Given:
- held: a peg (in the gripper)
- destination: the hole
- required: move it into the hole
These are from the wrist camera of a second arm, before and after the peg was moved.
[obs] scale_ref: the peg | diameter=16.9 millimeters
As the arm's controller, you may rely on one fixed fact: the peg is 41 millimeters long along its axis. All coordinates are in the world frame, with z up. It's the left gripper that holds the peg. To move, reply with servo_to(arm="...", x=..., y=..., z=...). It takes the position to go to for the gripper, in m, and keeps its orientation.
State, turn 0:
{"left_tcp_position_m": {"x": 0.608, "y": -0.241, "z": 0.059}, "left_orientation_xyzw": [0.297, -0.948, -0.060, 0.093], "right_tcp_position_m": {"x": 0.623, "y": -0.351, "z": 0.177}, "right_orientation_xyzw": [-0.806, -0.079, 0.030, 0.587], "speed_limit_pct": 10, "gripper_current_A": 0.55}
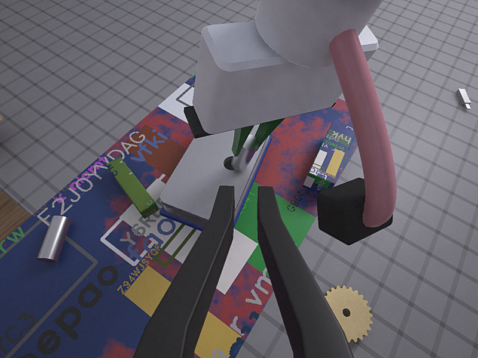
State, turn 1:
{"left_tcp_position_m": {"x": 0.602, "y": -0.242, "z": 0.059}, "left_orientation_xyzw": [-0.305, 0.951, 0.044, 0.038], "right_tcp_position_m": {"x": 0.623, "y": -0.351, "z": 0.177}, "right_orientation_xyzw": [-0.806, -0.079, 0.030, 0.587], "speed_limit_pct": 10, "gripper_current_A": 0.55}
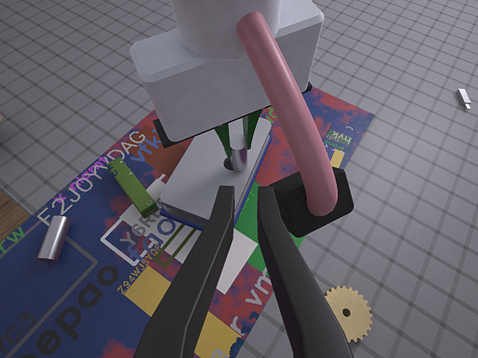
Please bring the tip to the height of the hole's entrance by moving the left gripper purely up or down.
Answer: servo_to(arm="left", x=0.602, y=-0.242, z=0.057)

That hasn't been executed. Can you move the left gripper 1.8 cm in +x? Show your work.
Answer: Now at {"x": 0.602, "y": -0.242, "z": 0.059}
Move by {"x": 0.018, "y": 0.000, "z": 0.000}
x: 0.602 + 0.018 = 0.620
y: -0.242 + 0.000 = -0.242
z: 0.059 + 0.000 = 0.059
Answer: servo_to(arm="left", x=0.620, y=-0.242, z=0.059)
